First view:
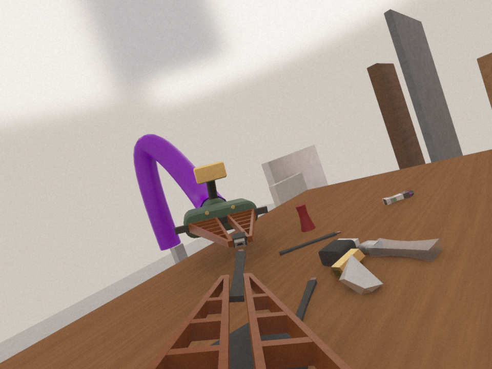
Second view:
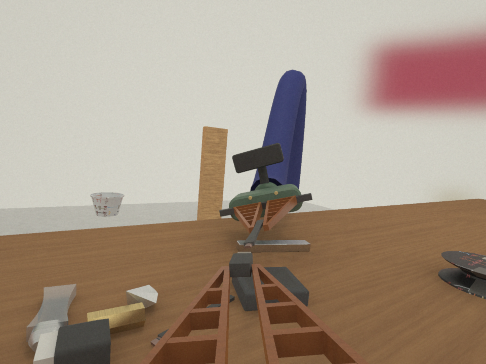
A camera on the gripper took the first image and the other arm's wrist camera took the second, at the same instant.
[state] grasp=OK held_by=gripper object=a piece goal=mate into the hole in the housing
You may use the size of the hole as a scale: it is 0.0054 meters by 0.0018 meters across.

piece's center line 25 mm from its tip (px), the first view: [239, 261]
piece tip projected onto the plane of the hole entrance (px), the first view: [240, 244]
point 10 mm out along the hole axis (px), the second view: [246, 250]
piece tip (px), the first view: [240, 250]
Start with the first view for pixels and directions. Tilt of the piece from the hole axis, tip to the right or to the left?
right
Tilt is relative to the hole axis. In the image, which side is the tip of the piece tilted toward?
Right
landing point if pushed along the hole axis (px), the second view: [244, 255]
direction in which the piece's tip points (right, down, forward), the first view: [0.01, -0.06, 1.00]
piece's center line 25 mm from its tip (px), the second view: [252, 236]
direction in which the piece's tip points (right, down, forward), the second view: [-0.18, 0.09, -0.98]
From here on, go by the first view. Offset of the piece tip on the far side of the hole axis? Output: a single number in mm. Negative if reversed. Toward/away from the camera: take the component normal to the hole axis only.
0.1
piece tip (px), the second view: [247, 247]
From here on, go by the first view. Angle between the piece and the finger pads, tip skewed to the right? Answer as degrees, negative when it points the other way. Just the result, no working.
3.8
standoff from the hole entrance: 16.7 mm
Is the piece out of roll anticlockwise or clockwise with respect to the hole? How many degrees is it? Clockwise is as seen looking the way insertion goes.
Unclear from this view: probably between 27.0 degrees clockwise and 2.0 degrees anticlockwise. I'd look again from closer, or from another side.
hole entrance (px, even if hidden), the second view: [244, 255]
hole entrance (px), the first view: [240, 244]
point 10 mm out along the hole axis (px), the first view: [240, 247]
